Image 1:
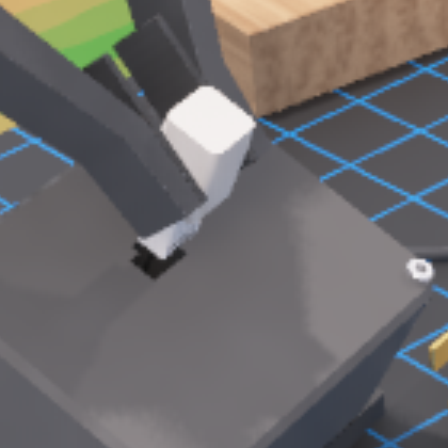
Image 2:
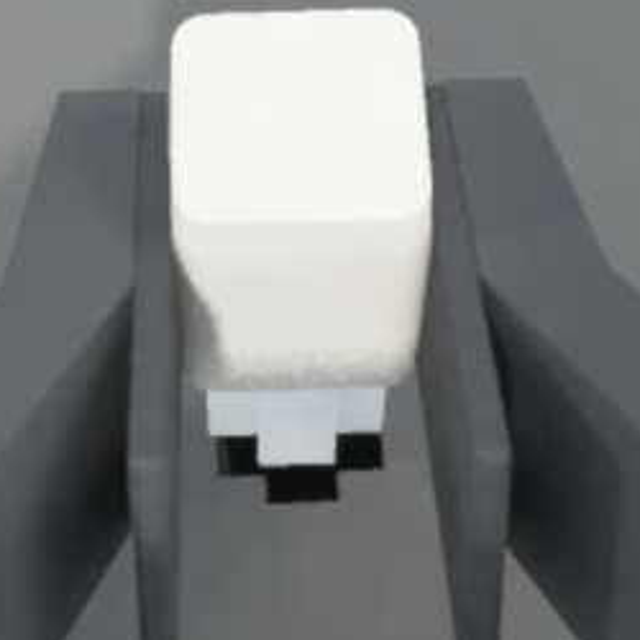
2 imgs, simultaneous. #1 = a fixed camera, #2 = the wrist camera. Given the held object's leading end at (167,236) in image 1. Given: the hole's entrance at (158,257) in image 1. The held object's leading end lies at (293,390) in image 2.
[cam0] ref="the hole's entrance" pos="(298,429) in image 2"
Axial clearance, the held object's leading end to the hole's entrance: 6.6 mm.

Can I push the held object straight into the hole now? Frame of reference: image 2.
No. Tilt the held object's rear end 3 degrees left, pivoting on its tip. Then guide it straight in.

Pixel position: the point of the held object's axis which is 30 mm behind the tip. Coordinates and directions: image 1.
(203,140)

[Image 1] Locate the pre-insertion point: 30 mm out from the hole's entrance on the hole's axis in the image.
(200,159)

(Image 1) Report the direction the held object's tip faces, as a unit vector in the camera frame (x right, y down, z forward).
[-0.24, 0.51, 0.83]

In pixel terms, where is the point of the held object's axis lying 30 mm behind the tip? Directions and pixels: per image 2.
(297,169)

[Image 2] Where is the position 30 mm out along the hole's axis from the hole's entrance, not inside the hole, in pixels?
(274,222)

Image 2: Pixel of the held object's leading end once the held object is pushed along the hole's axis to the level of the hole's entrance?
(297,429)

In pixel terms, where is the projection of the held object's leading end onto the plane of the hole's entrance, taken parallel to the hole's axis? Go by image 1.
(159,257)
